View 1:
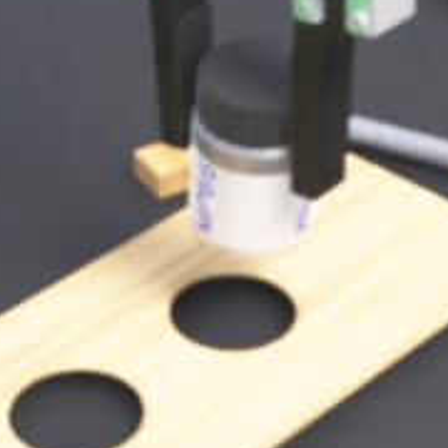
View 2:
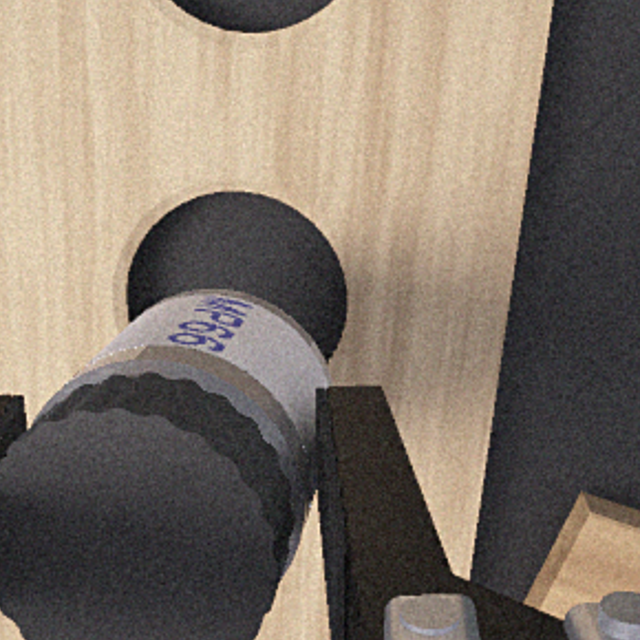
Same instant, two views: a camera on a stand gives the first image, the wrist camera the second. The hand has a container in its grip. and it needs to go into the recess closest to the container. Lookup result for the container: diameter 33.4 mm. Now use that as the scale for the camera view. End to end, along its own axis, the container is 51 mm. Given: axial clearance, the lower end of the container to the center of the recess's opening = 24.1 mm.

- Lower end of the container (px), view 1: [249, 225]
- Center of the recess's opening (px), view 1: [232, 307]
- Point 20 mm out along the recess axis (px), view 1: [233, 249]
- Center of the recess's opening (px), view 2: [235, 305]
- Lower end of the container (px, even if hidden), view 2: [221, 399]
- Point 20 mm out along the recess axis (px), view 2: [222, 344]
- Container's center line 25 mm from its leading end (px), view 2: [181, 463]
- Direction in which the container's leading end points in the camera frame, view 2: [0.17, -0.37, 0.92]
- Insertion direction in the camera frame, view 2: [0.08, -0.41, 0.91]
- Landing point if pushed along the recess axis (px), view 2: [236, 346]
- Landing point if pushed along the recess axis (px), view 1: [248, 296]
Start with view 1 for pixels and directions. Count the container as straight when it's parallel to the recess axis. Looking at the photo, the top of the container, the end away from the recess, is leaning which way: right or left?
right
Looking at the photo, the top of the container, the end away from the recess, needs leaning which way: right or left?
left
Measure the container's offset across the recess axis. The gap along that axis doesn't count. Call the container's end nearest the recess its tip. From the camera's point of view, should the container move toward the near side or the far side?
Toward the near side.
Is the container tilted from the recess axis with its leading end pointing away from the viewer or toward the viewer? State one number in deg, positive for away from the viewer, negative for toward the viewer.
5
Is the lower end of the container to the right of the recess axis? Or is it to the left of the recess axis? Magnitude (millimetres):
4.3 mm right
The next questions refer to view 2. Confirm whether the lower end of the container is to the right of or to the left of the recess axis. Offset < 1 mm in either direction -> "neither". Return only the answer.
Right
